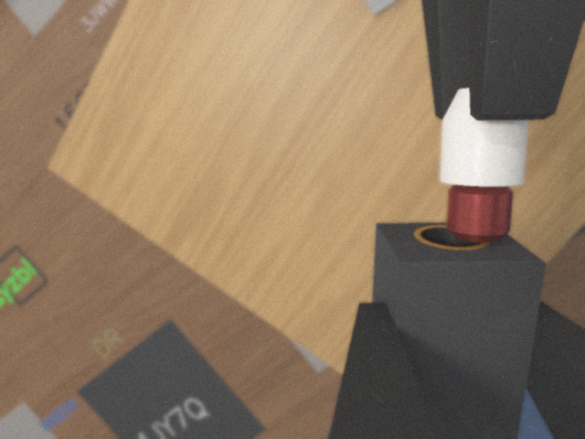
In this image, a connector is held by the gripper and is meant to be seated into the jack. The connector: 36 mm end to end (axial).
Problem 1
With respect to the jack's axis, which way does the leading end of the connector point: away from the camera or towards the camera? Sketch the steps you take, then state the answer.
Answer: Leading end at (477, 237)
20 mm back along its center line: (482, 156)
If it were straight, that would be at (486, 157)
The difference has a component of 1.5 px away from the camera
At about 0.72 px/mm, that's 1.5 / 0.72 = 2.1 mm
Its tail end leans asin(2.1 / 20) = 6° that way, so its leading end points towards the camera
So: towards

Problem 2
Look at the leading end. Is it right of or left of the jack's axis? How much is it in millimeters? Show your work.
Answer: Leading end at (477, 237), jack at (451, 236)
Gap along the axis ≈ 0.7 mm
Pushed straight in, it lands at (476, 240)
Its miss has a component of 25.5 px right
Scale that way ≈ 4.22 px/mm
Offset = 25.5 / 4.22 = 6.0 mm
So: 6.0 mm right
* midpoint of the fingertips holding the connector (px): (487, 120)
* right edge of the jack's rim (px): (483, 240)
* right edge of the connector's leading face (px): (499, 239)
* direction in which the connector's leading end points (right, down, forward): [0.01, 0.98, 0.19]
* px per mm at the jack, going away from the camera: 1.3
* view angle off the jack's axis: 71°
